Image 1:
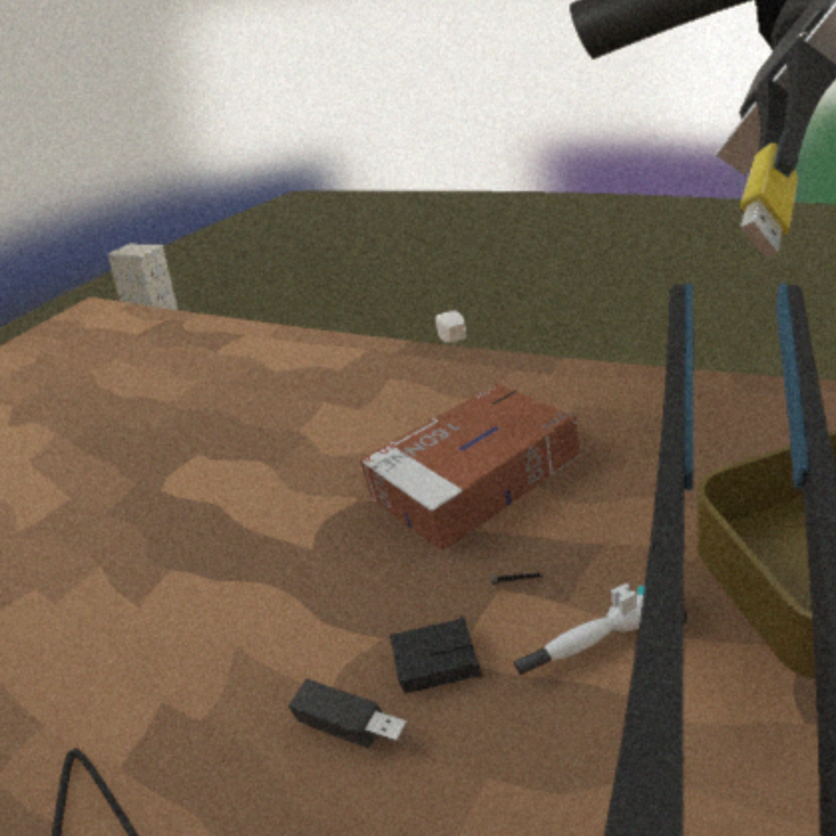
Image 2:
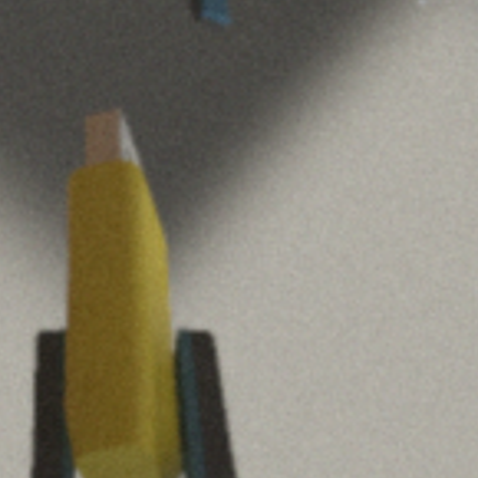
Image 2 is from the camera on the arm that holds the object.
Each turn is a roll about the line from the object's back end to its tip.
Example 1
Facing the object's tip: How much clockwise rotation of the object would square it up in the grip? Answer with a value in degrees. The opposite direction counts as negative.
-18
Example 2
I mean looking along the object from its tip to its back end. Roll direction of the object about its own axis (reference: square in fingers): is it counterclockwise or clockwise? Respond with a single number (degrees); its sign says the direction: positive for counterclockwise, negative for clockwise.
-18
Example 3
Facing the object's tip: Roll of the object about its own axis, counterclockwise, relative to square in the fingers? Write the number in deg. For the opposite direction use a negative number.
-18
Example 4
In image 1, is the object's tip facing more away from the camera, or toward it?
toward
